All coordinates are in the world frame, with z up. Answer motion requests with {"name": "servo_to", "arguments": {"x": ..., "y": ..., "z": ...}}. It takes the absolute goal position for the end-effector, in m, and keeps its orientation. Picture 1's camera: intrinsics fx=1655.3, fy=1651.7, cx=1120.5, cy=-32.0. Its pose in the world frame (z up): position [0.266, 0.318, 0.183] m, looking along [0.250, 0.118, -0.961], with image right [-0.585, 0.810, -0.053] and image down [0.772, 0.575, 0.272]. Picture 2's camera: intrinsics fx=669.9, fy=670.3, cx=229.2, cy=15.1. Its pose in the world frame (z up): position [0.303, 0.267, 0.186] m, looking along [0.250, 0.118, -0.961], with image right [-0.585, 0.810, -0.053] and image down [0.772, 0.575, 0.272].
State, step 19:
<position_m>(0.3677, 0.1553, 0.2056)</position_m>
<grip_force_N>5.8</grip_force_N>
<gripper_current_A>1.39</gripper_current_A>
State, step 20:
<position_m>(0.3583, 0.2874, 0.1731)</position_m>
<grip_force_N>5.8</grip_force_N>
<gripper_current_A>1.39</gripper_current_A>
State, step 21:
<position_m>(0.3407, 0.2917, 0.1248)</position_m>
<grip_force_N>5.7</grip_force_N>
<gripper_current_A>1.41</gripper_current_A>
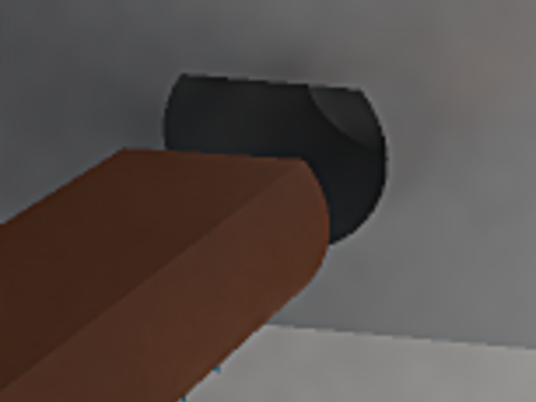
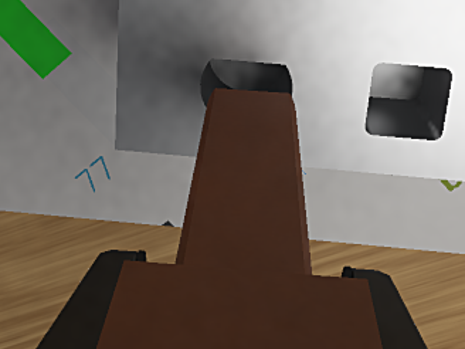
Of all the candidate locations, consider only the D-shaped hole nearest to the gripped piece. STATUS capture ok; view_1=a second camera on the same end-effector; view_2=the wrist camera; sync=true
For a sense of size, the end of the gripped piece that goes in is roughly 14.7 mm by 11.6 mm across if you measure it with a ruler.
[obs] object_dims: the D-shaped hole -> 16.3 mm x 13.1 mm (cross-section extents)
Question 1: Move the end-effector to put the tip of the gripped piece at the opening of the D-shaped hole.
{"name": "servo_to", "arguments": {"x": 0.3405, "y": 0.2903, "z": 0.1169}}

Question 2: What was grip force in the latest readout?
5.7 N
